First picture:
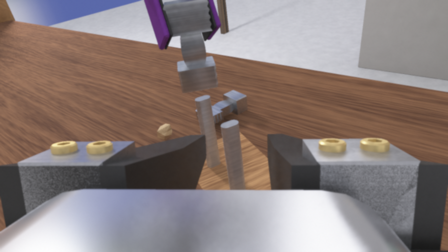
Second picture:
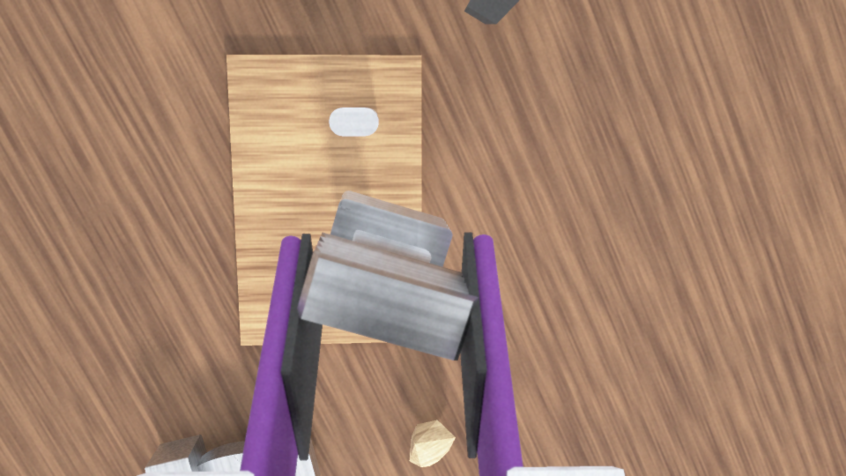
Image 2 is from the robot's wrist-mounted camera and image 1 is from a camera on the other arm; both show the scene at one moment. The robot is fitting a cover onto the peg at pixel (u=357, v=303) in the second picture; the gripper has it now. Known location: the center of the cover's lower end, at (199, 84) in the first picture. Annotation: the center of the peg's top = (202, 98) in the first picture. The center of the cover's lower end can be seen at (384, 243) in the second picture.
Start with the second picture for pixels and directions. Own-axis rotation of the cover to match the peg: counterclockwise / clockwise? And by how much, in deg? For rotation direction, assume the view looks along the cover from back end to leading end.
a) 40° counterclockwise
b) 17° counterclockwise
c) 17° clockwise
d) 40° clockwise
b

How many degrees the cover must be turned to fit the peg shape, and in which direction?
17° counterclockwise

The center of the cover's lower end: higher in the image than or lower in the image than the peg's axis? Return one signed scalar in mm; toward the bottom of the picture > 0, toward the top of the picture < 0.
-17.8

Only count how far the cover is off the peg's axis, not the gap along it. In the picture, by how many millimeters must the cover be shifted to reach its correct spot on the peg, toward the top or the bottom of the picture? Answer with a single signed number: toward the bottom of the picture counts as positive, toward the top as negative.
+17.8 mm

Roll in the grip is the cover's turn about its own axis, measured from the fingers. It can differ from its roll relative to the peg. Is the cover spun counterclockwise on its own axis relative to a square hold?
No

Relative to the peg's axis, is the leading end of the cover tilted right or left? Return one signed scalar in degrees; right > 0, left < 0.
0

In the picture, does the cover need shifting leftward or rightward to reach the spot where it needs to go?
It needs shifting leftward.

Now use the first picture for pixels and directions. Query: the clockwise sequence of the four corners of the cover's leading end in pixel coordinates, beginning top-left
(181, 82), (215, 76), (218, 87), (182, 93)

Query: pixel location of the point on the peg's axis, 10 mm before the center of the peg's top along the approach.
(200, 85)

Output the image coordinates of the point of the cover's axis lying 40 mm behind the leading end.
(187, 18)

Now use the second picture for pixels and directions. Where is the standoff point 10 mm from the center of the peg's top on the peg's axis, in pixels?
(356, 315)

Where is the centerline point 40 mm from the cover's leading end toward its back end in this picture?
(386, 292)

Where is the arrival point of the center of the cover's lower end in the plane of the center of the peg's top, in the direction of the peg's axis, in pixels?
(383, 228)

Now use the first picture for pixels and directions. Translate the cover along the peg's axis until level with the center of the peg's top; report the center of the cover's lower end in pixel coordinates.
(203, 110)

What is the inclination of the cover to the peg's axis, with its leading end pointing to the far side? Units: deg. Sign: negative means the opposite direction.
0
